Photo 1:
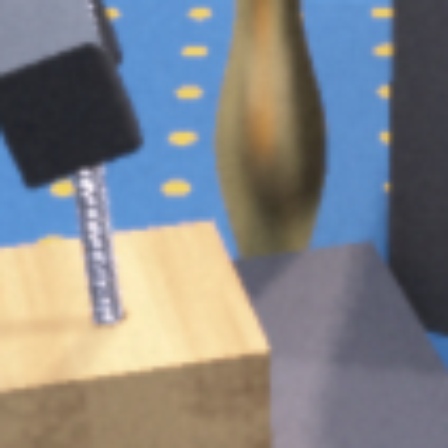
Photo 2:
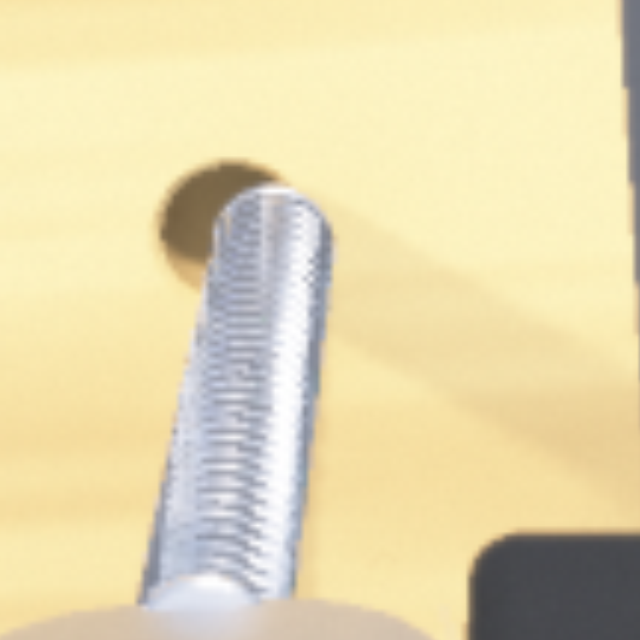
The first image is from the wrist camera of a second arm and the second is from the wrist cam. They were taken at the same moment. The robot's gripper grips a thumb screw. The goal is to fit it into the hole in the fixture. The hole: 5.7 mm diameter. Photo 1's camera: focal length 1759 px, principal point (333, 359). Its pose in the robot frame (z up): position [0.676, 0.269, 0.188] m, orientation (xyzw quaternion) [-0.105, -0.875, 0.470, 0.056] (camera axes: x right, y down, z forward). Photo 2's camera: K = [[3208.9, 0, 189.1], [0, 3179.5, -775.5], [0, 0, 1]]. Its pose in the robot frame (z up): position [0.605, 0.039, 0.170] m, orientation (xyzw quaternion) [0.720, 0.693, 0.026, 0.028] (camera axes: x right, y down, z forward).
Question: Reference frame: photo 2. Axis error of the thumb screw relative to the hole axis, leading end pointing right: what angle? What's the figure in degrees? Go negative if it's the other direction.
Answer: 5.8

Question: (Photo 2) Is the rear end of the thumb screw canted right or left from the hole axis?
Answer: left

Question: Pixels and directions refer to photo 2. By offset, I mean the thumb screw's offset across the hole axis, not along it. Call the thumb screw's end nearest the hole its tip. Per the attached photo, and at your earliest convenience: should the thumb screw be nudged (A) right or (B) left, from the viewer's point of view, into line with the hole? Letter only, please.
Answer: B

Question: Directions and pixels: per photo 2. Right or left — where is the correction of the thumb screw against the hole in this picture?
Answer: Left

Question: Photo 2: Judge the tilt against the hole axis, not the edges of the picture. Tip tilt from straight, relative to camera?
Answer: 2.7° toward the camera.

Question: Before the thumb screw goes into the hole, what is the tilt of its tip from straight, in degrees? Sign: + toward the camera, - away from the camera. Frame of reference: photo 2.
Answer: +2.7°
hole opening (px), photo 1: (107, 315)
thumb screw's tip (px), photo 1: (108, 319)
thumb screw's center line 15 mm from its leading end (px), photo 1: (95, 228)
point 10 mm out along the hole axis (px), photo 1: (102, 258)
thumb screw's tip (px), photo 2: (274, 240)
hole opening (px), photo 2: (231, 236)
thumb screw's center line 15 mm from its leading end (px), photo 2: (244, 426)
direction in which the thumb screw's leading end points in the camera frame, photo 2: [0.10, -0.13, 0.99]
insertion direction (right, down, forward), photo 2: [0.00, -0.08, 1.00]
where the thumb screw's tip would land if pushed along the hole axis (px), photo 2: (274, 236)
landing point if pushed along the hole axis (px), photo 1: (108, 321)
